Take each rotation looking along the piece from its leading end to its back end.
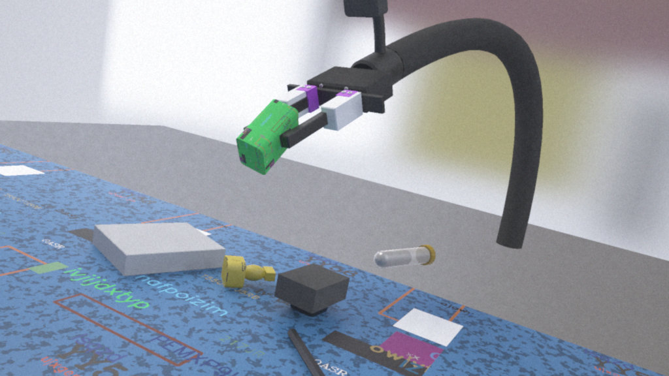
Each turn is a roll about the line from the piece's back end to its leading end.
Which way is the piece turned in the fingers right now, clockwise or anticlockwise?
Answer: Clockwise
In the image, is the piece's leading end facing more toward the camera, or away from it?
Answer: Toward
